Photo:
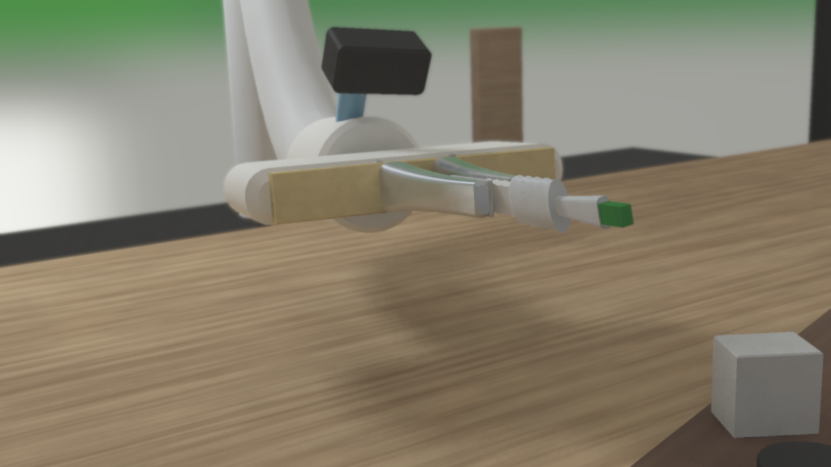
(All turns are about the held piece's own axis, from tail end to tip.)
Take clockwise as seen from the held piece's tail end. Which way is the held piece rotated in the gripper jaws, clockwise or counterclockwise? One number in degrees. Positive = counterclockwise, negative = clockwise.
-8
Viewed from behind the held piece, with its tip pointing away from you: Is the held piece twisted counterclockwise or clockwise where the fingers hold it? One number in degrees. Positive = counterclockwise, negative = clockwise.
-8
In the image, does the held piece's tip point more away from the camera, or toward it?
Toward
